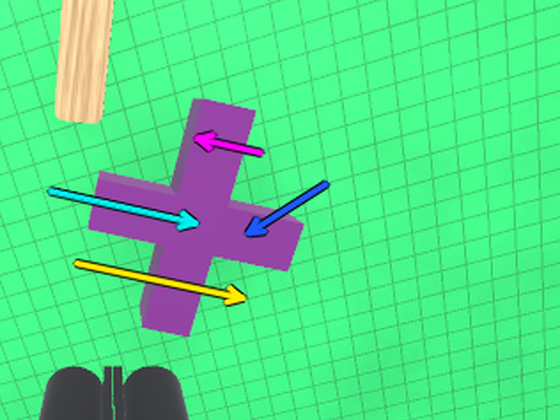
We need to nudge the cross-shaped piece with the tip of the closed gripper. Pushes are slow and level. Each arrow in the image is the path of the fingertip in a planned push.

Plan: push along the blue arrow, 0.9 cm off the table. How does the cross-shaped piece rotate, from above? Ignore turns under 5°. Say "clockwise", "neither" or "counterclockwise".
clockwise
